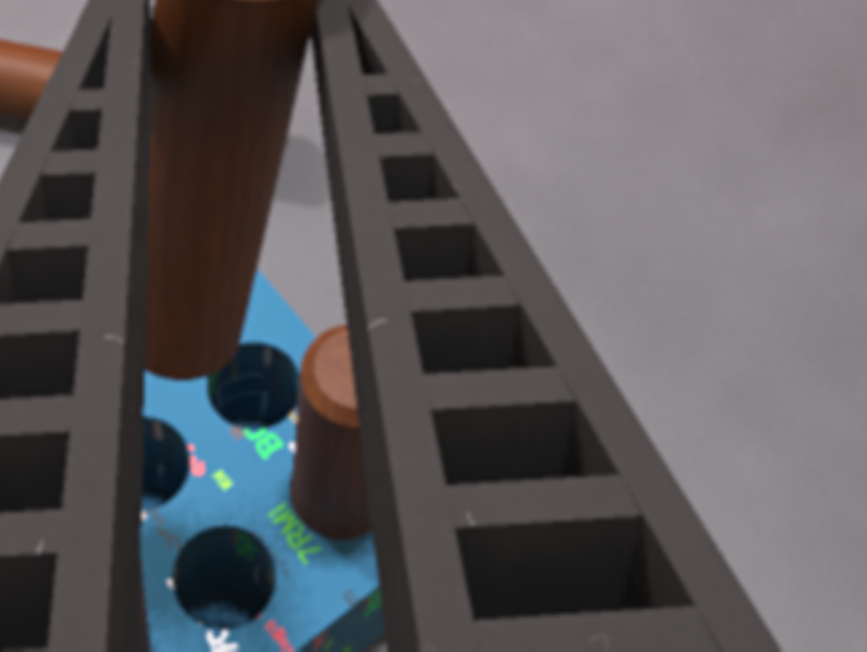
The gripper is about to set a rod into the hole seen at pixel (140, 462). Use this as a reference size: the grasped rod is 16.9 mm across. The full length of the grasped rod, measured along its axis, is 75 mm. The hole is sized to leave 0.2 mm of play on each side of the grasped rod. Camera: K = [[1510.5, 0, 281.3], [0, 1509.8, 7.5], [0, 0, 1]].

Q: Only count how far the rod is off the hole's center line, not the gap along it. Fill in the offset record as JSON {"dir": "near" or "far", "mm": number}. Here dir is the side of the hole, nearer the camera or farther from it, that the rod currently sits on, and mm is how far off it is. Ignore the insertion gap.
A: {"dir": "near", "mm": 12.4}
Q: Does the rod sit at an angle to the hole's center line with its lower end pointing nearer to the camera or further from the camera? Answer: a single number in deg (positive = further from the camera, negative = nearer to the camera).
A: -3
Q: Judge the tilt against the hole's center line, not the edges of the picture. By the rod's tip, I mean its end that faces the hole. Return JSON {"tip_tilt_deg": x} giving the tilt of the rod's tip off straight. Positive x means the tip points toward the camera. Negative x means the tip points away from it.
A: {"tip_tilt_deg": 3}
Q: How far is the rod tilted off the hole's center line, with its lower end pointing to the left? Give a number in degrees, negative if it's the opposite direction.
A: 7
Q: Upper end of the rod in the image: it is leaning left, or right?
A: right
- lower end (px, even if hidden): (178, 333)
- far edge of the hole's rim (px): (137, 416)
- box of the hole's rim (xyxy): [90, 416, 190, 511]
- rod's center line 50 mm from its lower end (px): (220, 88)
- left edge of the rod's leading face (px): (130, 334)
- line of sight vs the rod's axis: 33°
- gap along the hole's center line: 67.3 mm
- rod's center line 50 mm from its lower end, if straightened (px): (168, 109)
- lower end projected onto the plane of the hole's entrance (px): (187, 528)
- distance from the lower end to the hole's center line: 14.2 mm
